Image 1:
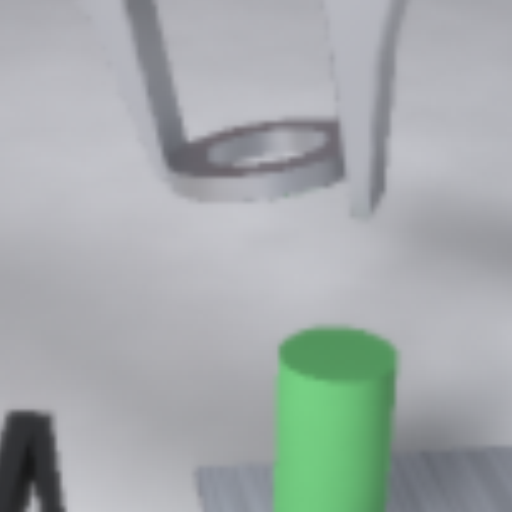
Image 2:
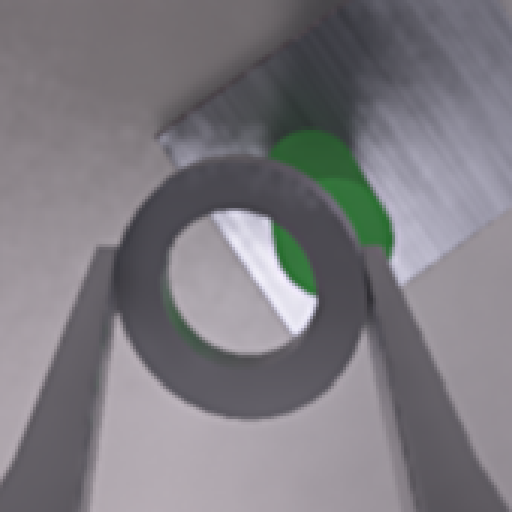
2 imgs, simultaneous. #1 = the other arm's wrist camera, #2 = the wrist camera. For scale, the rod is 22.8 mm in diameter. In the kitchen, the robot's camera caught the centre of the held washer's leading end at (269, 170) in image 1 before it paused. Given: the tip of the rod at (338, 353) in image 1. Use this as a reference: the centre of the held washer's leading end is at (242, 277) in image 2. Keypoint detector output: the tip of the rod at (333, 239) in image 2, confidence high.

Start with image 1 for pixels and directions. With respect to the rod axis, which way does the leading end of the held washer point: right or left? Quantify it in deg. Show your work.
Leading end at (269, 170)
10 mm back along its center line: (261, 119)
If it were straight, that would be at (270, 120)
The difference has a component of 9.4 px left
At about 5.41 px/mm, that's 9.4 / 5.41 = 1.7 mm
Its back end leans asin(1.7 / 10) = 10° that way, so its leading end points right
=> right, 10°
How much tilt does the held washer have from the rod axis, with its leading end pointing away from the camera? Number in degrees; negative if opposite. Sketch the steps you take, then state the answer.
If it were straight, the held washer would be seen about 70° from end-on
It's seen about 74° from end-on
Its back end leans 74 - 70 = 4° away from the camera, so its leading end points towards the camera
=> -4
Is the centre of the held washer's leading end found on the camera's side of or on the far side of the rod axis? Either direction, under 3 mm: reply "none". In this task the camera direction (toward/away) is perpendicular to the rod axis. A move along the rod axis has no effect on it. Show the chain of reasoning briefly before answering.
Image 1: leading end at (269, 170), rod at (338, 353)
Image 2: leading end at (242, 277), rod at (333, 239)
Let g be the gap along the axis, d the offset away from image 1's camera, and s the offset to the right in image 1
s ≈ -14.4 mm
In image 1 it looks 33.5 mm out along the axis: 0.89 g + 0.46 d + 0.02 s = 33.5
In image 2 it looks 0.6 mm out along the axis: 0.33 g - 0.94 d - 0.06 s = 0.6
Solving: g = 32.0 mm, d = 11.5 mm
=> far side
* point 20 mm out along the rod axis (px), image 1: (343, 256)
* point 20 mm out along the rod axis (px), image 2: (348, 279)
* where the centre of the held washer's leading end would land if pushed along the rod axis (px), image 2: (238, 213)
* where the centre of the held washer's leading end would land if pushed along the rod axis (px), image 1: (264, 323)
